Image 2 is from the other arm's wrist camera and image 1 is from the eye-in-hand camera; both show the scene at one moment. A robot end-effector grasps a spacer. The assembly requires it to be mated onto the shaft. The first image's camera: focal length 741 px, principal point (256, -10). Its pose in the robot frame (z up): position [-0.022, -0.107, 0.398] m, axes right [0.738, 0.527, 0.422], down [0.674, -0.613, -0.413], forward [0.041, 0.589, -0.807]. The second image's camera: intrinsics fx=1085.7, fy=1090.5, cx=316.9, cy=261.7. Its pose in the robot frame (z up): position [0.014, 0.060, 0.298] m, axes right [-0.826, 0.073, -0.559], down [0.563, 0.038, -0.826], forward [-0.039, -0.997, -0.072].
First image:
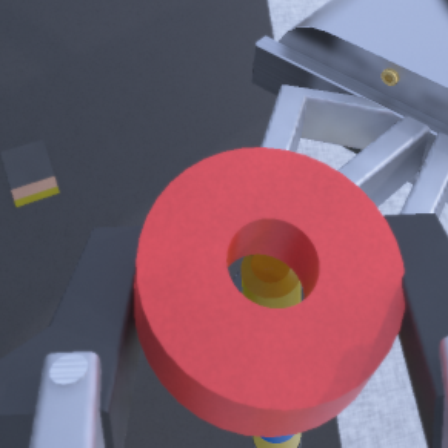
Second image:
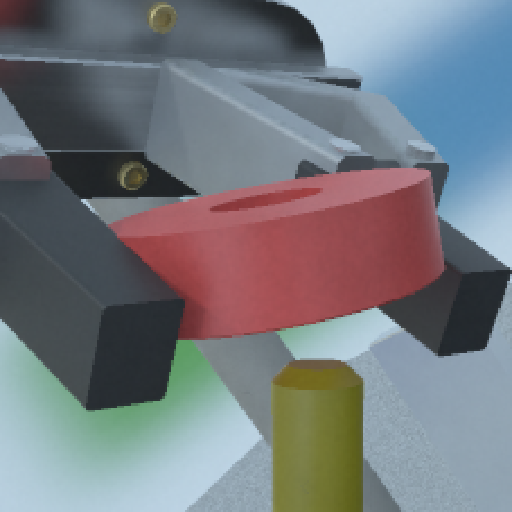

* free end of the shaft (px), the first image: (270, 263)
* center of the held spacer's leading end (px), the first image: (261, 295)
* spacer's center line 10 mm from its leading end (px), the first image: (272, 265)
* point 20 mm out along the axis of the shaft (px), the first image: (268, 196)
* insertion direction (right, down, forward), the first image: [0.03, 0.75, 0.66]
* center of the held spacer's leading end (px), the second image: (282, 292)
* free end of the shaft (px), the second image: (317, 364)
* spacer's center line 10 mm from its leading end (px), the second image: (267, 209)
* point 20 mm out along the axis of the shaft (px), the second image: (317, 183)
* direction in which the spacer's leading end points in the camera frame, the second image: [0.17, 0.97, 0.17]
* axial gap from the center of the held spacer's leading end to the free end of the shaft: 7.0 mm
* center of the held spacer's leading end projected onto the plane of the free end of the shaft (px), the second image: (283, 351)
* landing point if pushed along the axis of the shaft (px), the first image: (262, 316)
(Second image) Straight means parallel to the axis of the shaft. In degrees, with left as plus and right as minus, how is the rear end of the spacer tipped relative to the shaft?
+10°
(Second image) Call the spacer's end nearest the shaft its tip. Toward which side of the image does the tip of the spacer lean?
Right
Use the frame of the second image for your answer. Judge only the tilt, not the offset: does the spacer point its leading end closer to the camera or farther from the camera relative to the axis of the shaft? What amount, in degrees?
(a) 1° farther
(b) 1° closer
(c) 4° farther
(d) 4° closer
c
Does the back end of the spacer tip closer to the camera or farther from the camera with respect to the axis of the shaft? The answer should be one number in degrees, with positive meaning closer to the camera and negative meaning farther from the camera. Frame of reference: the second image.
4
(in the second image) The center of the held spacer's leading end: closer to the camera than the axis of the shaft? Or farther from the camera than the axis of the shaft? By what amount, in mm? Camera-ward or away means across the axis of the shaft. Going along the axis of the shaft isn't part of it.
farther, 8.2 mm
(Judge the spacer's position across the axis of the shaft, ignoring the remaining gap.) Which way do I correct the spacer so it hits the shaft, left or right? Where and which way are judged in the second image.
right
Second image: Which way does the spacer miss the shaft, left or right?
left
